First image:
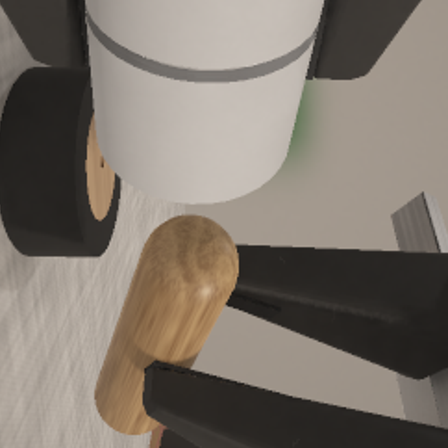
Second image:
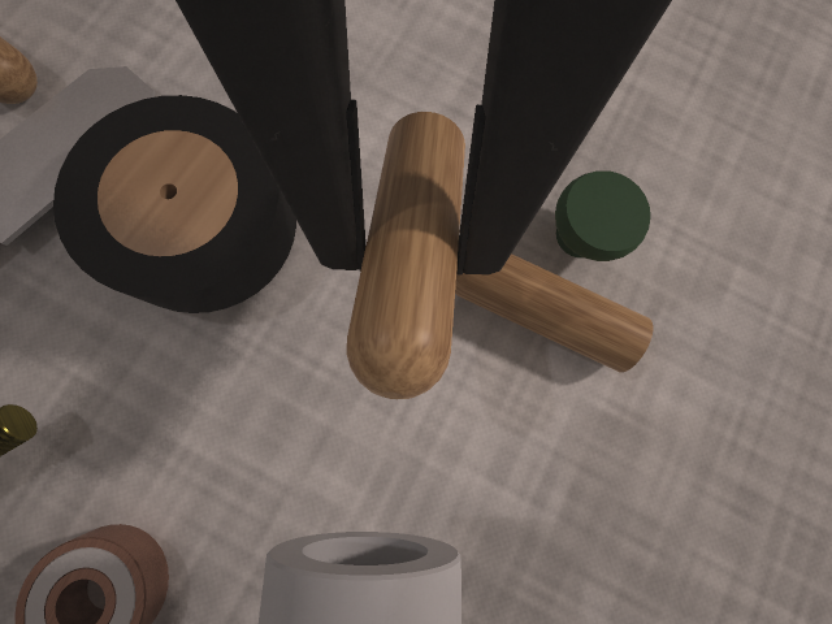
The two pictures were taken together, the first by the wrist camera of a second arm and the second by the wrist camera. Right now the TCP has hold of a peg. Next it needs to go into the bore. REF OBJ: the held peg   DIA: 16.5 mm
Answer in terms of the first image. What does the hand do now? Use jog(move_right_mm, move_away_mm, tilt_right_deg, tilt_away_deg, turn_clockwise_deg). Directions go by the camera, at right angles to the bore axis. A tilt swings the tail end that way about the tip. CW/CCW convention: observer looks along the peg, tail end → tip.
jog(-2.8, 2.7, 12, 5, 0)
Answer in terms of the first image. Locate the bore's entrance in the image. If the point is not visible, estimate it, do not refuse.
(193, 128)
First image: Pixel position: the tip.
(202, 234)
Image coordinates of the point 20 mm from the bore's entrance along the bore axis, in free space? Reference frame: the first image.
(187, 215)
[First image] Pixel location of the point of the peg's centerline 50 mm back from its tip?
(138, 382)
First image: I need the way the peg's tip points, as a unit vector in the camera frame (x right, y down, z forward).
[0.27, -0.74, -0.62]
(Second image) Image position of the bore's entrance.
(366, 549)
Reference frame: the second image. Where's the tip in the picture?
(392, 395)
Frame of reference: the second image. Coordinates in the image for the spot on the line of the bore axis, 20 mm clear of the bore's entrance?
(374, 403)
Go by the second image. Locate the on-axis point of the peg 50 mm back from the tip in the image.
(424, 164)
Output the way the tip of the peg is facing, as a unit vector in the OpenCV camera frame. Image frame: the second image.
[-0.10, 0.86, -0.50]
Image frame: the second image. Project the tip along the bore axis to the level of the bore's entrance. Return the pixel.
(385, 554)
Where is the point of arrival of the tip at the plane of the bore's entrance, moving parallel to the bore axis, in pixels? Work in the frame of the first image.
(212, 144)
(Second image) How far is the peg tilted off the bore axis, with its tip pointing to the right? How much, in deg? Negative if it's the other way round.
-5
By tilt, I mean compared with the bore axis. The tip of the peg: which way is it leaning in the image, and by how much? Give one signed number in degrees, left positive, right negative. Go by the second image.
5°
